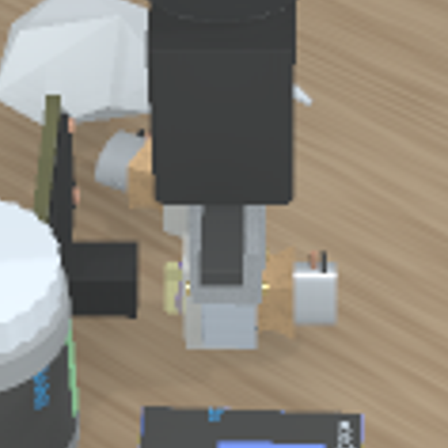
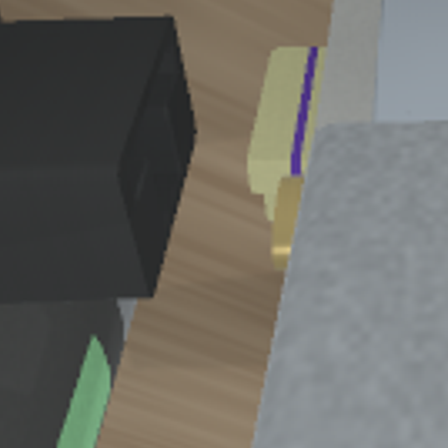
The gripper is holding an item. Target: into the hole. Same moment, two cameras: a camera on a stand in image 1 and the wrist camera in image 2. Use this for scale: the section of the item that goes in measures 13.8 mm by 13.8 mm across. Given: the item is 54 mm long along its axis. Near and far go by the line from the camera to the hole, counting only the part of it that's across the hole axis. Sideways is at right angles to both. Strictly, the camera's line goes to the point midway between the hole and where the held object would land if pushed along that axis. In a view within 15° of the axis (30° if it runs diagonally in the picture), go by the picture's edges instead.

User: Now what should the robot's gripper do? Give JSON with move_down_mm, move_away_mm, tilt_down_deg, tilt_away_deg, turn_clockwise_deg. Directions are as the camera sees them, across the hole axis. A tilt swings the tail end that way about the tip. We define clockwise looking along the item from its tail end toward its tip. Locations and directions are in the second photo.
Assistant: {"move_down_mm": -0.4, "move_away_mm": -3.8, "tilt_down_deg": -1, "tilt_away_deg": 0, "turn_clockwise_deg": -2}
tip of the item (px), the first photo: (165, 291)
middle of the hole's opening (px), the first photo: (137, 279)
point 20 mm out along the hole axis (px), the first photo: (199, 280)
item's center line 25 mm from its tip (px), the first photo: (243, 292)
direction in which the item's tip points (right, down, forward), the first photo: [-1.00, -0.01, 0.05]
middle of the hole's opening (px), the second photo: (162, 149)
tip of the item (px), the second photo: (265, 150)
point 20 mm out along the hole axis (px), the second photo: (369, 142)
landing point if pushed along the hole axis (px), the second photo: (173, 153)
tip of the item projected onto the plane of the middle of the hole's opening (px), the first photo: (137, 291)
